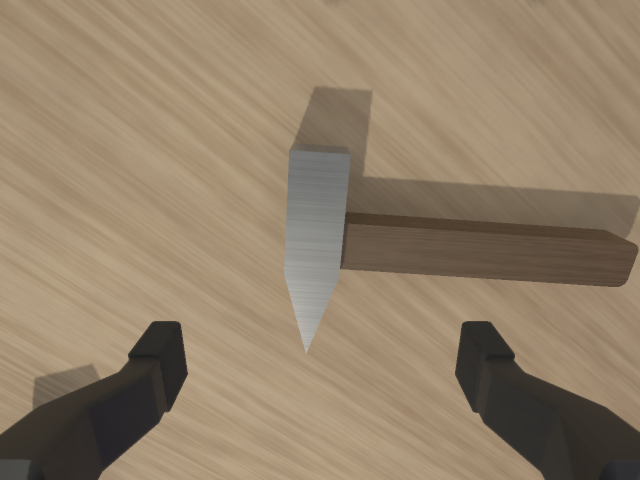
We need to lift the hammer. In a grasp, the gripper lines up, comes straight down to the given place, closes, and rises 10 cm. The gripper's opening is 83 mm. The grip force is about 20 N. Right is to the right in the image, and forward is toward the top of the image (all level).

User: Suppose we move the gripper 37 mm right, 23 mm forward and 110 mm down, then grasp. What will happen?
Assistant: A finger hits the hammer on the way in.

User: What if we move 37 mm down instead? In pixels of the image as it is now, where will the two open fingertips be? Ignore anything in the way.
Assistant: [215, 292] and [426, 292]

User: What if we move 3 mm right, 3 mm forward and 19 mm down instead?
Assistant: [210, 308] and [449, 308]
